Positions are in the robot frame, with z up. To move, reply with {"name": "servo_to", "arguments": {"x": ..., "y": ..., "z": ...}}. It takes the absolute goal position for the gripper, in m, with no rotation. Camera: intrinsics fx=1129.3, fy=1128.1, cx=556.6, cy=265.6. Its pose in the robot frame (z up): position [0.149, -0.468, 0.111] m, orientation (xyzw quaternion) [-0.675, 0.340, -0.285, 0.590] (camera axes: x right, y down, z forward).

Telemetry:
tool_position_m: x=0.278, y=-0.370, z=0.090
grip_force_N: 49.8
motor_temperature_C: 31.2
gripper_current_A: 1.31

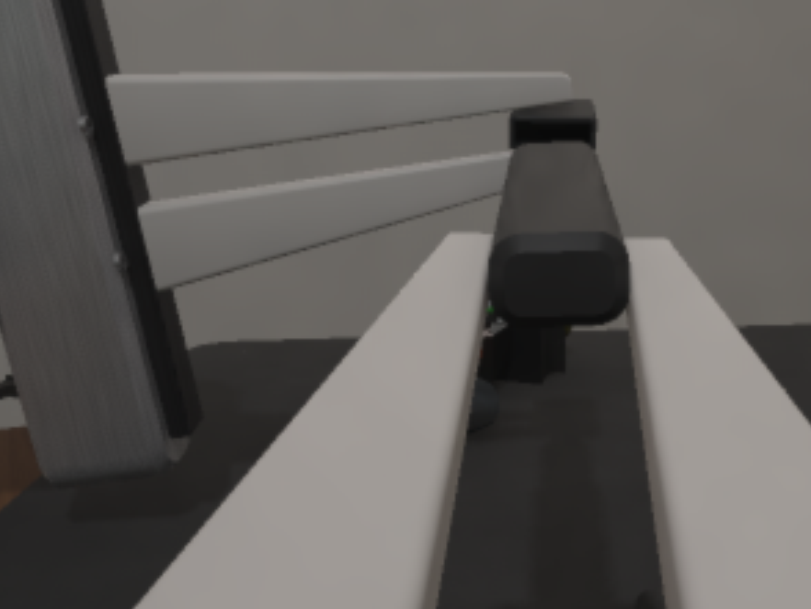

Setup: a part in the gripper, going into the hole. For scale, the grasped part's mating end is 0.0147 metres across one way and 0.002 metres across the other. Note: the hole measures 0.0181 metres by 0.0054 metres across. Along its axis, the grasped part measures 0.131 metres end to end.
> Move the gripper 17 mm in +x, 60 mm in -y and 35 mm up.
{"name": "servo_to", "arguments": {"x": 0.295, "y": -0.430, "z": 0.125}}
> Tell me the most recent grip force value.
49.8 N
